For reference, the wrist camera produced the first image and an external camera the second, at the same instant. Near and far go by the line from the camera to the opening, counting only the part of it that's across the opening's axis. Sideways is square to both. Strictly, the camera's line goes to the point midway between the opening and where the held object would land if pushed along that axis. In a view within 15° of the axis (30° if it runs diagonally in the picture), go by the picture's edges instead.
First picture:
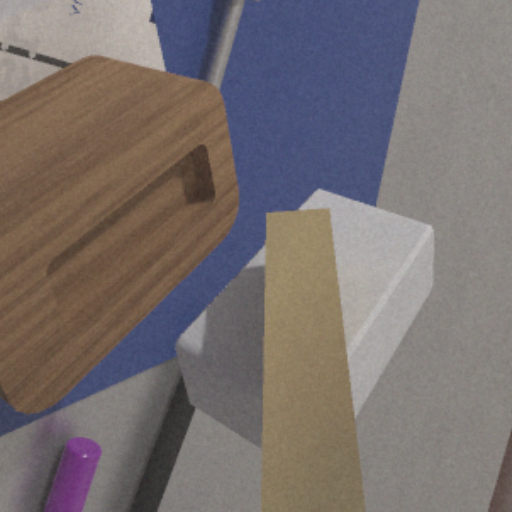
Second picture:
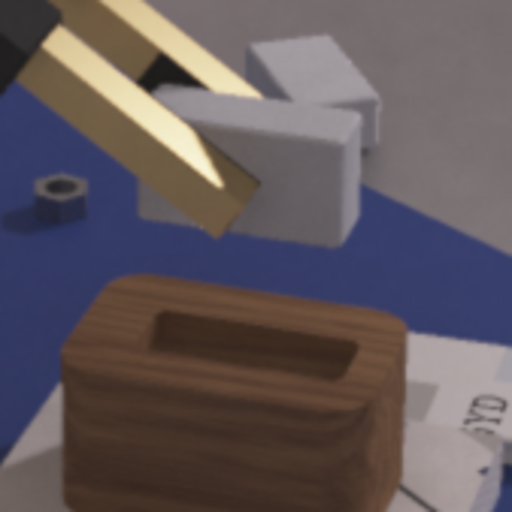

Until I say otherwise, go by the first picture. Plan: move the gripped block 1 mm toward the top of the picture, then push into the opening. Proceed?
Yes. It's already straight, so go ahead.
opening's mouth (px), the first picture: x=142, y=228
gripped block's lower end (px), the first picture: x=259, y=285
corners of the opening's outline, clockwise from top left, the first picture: x=42, y=267, x=205, y=139, x=216, y=200, x=69, y=334
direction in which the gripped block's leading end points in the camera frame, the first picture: [-0.81, -0.20, 0.55]
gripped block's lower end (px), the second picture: x=247, y=218
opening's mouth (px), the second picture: x=248, y=344
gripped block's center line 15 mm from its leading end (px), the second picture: x=248, y=150
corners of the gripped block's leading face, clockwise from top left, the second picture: x=161, y=188, x=355, y=218, x=337, y=249, x=139, y=218
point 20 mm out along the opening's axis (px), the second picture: x=249, y=257
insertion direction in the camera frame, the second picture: [-0.01, 0.91, 0.41]
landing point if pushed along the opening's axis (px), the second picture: x=246, y=346
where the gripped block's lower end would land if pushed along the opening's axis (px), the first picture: x=142, y=231
